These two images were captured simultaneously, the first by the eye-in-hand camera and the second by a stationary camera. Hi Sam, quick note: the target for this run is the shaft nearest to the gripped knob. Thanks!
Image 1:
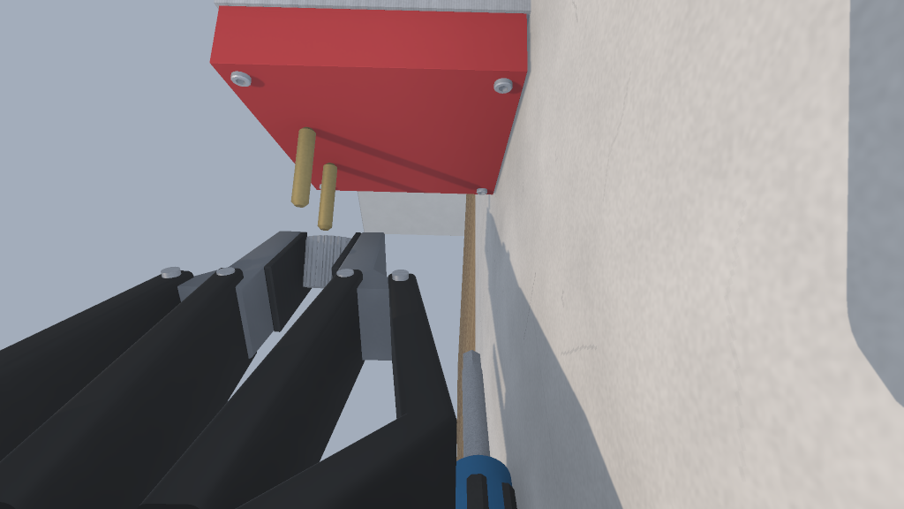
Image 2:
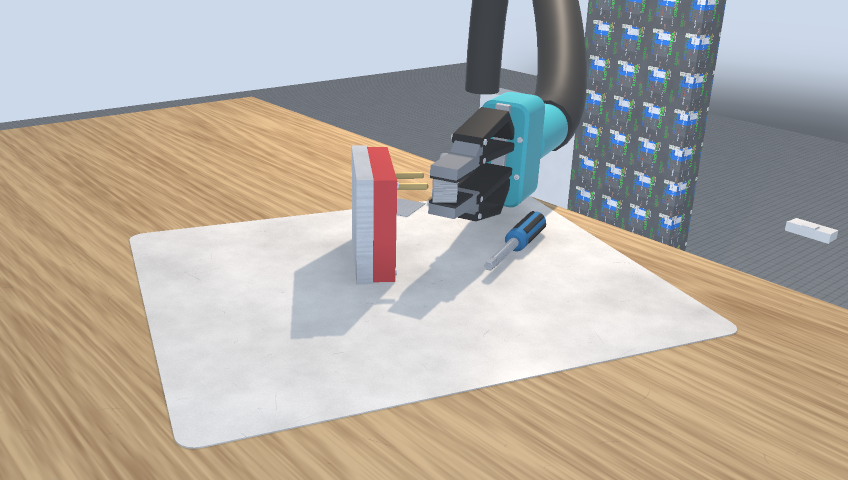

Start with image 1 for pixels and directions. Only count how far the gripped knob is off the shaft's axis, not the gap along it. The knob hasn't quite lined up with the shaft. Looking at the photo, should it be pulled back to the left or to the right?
It should be pulled back to the left.
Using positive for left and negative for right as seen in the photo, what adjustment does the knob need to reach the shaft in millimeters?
+3.2 mm
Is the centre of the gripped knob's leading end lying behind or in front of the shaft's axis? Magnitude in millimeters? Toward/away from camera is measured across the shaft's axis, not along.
In front, 1.2 mm
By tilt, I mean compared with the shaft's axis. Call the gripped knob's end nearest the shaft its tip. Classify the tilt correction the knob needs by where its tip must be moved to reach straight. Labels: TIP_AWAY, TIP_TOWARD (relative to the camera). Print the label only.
TIP_AWAY
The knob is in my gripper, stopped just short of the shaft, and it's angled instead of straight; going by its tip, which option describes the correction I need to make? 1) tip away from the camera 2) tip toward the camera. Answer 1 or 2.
1
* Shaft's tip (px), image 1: (324, 229)
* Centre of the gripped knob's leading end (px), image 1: (332, 239)
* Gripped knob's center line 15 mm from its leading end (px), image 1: (329, 279)
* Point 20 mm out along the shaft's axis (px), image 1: (319, 281)
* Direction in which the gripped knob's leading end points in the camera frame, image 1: [0.03, -0.99, 0.13]
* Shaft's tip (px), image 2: (428, 186)
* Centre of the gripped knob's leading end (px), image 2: (432, 190)
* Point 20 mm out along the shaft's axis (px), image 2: (453, 185)
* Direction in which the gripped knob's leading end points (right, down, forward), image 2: [-1.00, -0.01, -0.05]
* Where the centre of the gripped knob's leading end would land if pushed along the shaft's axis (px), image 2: (427, 190)
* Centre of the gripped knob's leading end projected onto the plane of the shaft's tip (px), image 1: (333, 229)
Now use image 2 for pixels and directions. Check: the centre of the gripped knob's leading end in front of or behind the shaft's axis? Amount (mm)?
Behind, 1.3 mm
